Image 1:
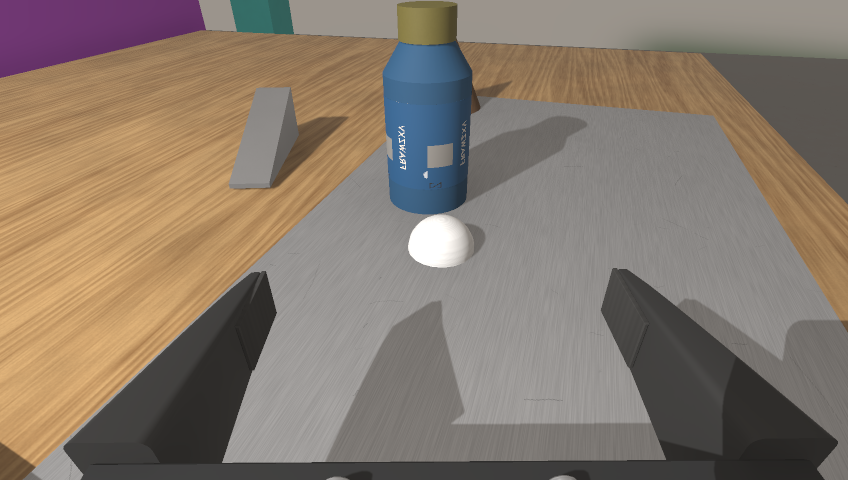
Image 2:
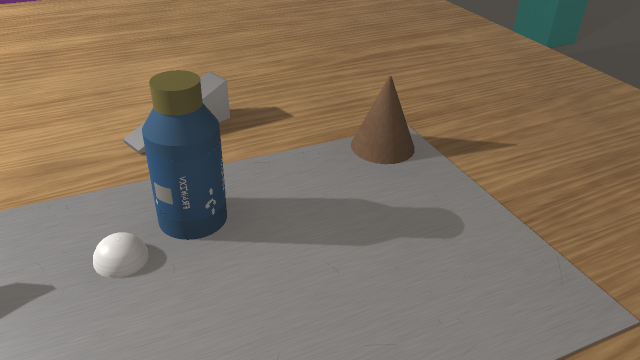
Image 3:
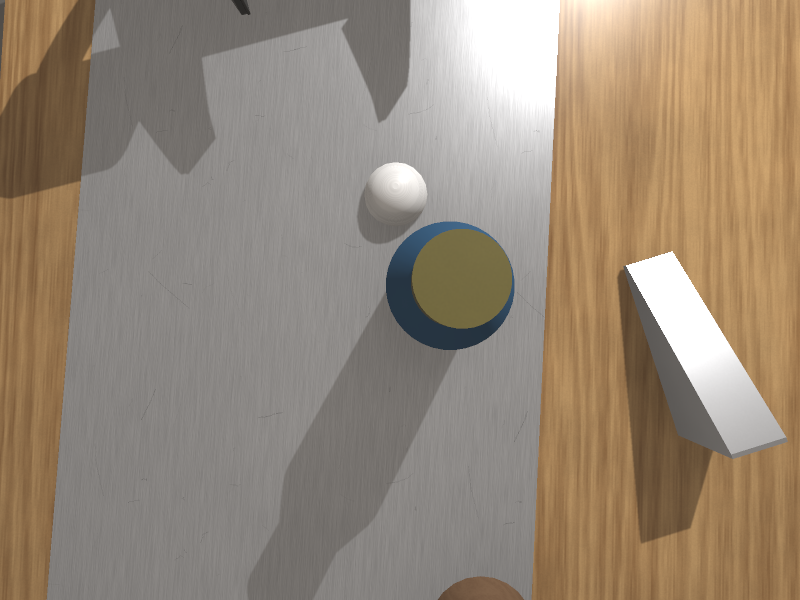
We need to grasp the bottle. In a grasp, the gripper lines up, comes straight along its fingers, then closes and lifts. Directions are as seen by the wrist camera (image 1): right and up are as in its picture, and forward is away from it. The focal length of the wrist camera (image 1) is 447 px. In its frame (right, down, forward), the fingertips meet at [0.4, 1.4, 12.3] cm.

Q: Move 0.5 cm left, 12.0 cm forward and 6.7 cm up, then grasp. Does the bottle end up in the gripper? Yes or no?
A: Yes
